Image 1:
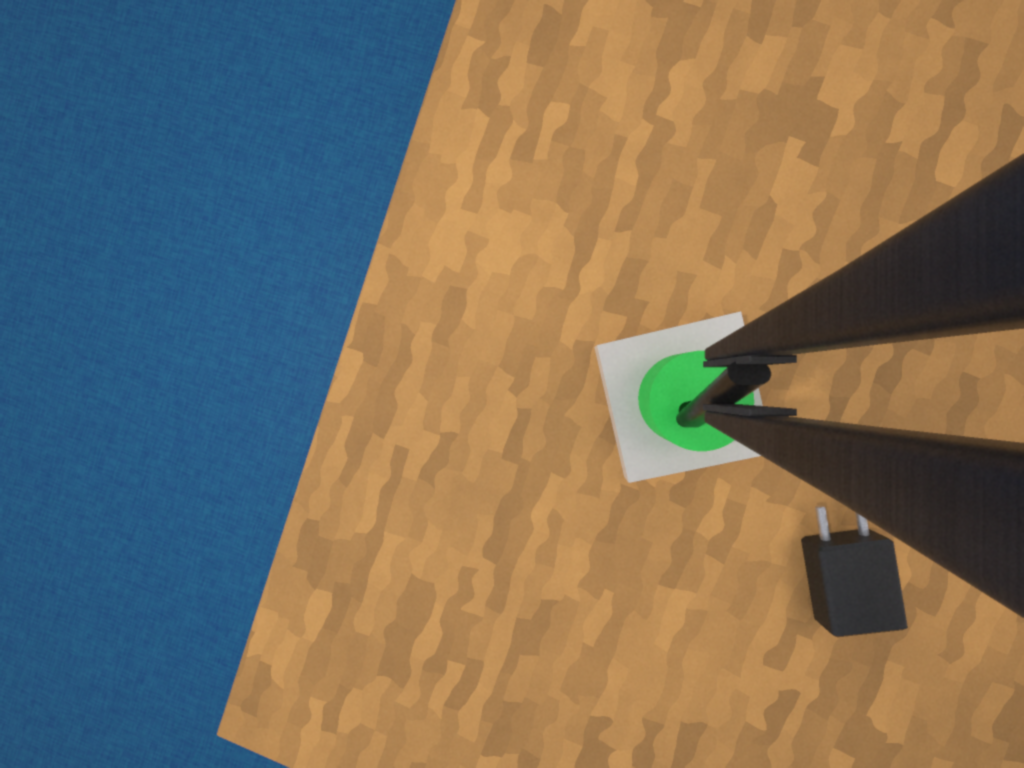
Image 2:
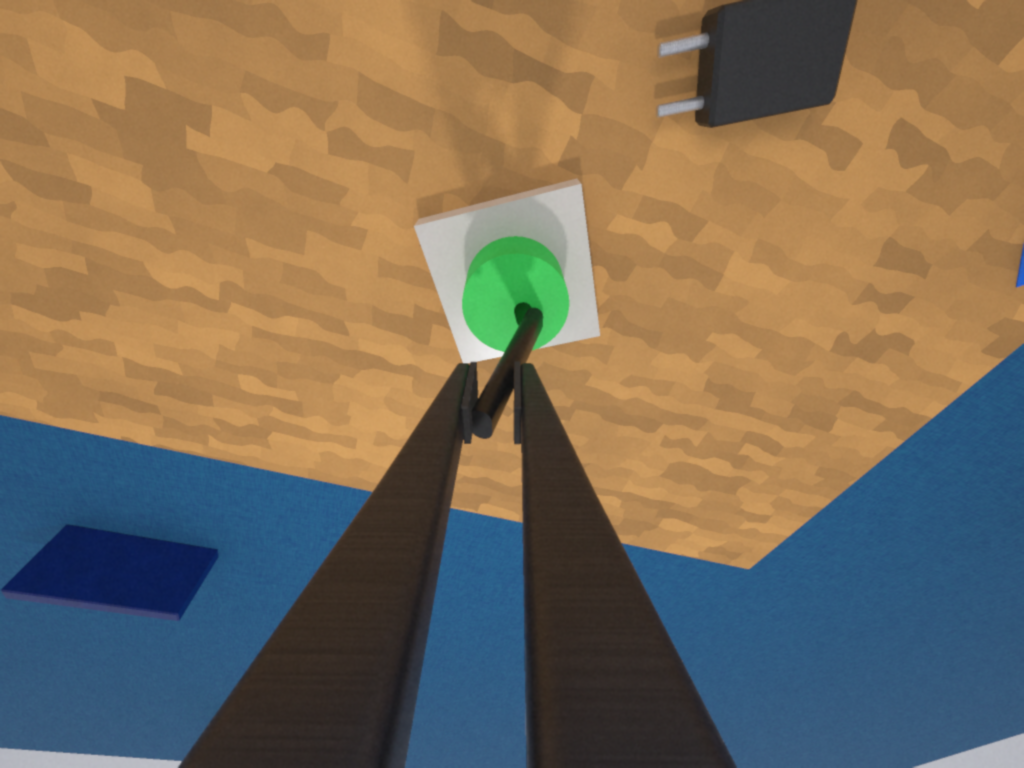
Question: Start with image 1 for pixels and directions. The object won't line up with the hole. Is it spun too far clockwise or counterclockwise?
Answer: It's spun 13° too far clockwise.
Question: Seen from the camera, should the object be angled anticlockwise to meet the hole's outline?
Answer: Yes
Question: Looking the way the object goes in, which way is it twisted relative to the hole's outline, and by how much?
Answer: Clockwise, 13°
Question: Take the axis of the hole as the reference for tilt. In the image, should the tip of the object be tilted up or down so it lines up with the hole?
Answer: up
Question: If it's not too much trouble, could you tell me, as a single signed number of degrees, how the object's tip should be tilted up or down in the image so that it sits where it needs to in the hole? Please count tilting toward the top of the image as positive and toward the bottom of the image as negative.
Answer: +16°
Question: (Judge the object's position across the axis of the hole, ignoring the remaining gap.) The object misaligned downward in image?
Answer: Yes
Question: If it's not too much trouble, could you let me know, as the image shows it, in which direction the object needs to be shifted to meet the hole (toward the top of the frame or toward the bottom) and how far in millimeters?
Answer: Toward the top of the frame, 5 mm
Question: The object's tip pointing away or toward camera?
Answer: away
